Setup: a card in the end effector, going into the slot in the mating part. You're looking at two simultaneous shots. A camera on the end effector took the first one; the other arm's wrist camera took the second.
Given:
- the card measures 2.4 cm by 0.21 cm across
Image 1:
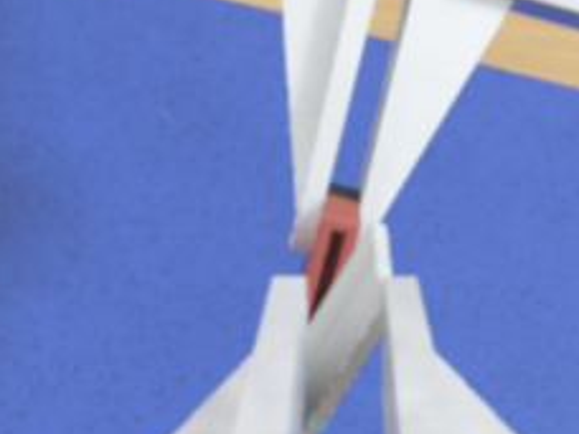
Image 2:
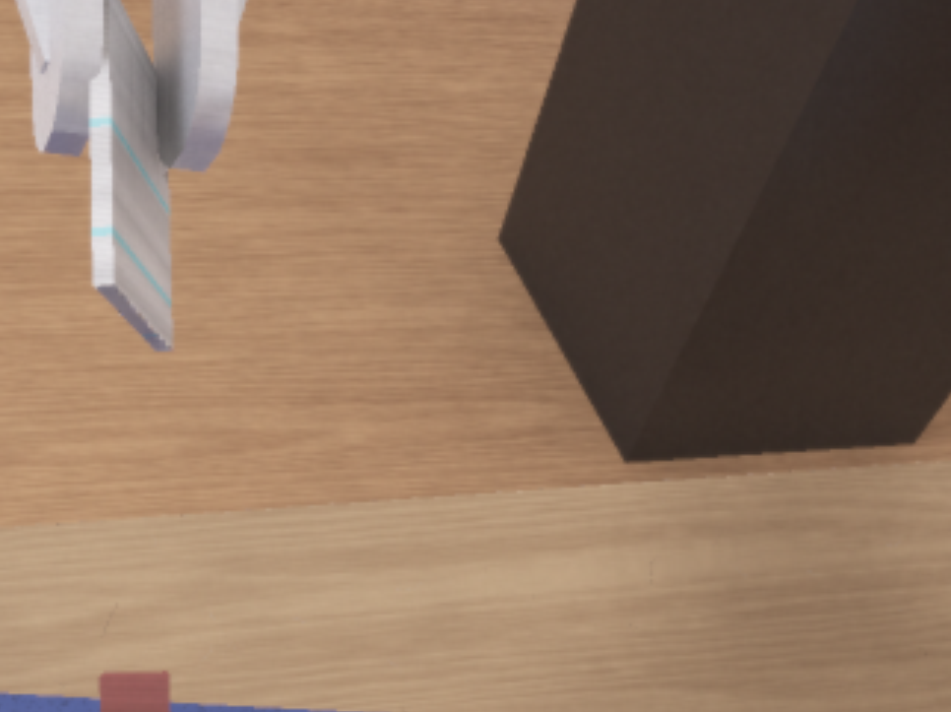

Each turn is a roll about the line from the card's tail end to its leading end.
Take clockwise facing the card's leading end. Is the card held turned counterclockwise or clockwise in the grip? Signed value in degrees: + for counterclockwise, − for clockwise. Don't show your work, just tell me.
30

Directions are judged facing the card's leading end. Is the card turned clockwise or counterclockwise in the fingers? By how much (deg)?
Counterclockwise, 30 deg
